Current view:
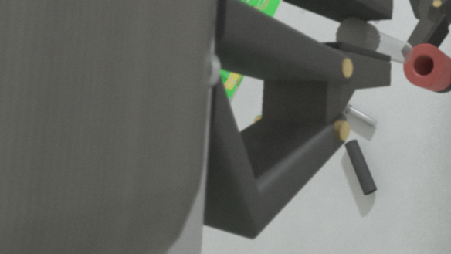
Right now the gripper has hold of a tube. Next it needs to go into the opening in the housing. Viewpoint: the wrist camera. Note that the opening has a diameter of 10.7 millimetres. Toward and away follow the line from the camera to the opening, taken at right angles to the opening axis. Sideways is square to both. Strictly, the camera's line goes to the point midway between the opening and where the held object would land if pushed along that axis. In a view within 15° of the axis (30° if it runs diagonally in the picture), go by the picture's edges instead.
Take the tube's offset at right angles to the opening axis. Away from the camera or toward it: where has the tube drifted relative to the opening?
Away from it
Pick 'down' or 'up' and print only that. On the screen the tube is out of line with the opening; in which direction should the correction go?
down
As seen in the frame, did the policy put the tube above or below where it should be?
Above
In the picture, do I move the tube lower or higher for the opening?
Move it lower in the picture.
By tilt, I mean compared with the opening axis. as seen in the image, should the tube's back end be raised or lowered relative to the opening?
it should be raised.
